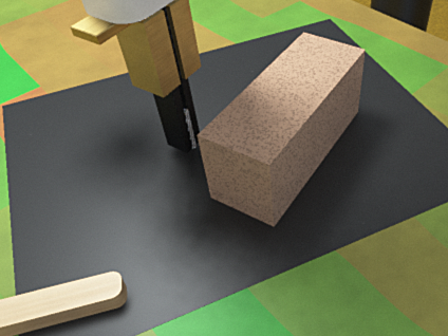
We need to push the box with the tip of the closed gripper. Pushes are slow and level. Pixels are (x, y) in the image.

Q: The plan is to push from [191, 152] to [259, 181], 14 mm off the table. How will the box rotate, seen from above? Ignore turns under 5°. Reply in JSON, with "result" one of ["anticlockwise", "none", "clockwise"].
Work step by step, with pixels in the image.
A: In the image, it goes mostly right.
The center of mass is at [290, 121]. Projected to the push's height, it's at [290, 138].
The push's line passes below the center of mass.
Pushing right, below the center of mass, turns it counterclockwise.
Answer: {"result": "anticlockwise"}
